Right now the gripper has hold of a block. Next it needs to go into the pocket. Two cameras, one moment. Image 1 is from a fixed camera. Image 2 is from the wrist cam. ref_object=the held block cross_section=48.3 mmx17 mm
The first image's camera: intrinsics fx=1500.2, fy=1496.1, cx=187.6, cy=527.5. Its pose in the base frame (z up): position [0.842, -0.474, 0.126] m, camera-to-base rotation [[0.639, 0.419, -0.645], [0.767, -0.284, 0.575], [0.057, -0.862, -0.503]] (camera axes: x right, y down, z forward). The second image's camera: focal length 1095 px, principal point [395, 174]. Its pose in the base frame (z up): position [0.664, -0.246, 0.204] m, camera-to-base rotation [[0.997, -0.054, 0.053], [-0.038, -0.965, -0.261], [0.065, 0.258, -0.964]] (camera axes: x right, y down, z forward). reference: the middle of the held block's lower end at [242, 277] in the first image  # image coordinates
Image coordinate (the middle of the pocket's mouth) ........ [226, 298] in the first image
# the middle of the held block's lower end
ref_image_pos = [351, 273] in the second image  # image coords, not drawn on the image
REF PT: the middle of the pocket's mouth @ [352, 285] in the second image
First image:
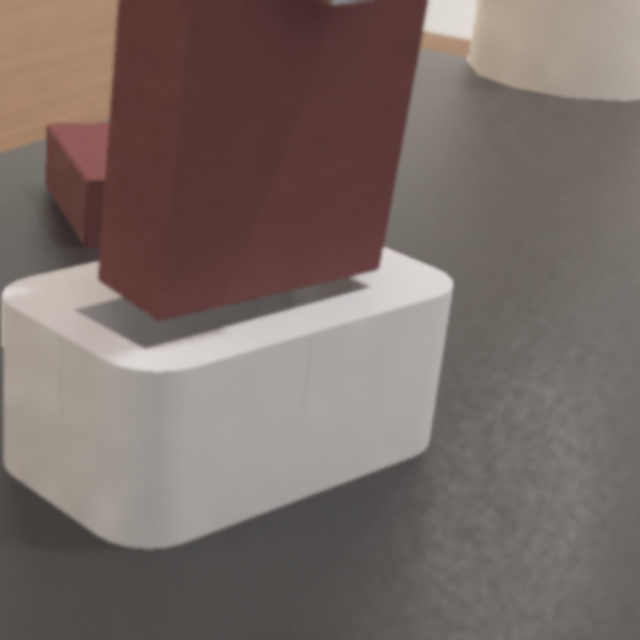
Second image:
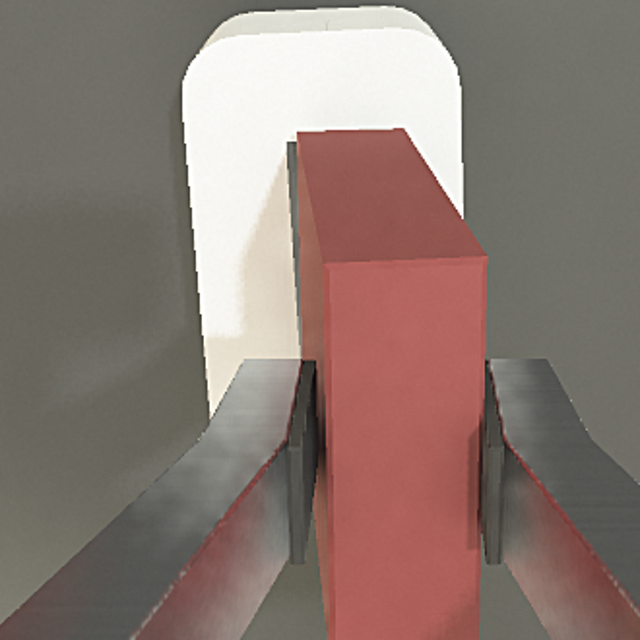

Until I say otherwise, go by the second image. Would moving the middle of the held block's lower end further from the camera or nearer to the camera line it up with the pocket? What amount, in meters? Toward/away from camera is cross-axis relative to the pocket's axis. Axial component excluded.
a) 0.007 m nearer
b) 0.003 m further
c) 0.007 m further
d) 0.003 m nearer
b

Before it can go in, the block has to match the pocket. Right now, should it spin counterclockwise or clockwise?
counterclockwise
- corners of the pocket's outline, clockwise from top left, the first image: [72, 309], [296, 254], [370, 287], [145, 349]
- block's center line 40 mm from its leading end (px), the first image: [273, 40]
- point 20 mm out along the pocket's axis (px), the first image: [235, 183]
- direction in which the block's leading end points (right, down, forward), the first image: [-0.10, 0.83, 0.54]
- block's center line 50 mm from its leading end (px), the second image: [389, 413]
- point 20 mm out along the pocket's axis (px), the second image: [356, 333]
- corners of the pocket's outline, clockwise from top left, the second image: [285, 141], [404, 135], [414, 418], [304, 426]
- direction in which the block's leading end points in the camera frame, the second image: [-0.13, -0.25, 0.96]
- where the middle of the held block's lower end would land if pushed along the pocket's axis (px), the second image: [351, 266]
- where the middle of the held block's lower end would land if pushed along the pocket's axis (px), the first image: [241, 294]

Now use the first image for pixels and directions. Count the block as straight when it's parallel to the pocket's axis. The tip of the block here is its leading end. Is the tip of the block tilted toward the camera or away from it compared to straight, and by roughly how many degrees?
Away from the camera, 2.6°

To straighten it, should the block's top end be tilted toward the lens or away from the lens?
Away from the lens, 2.6 degrees.
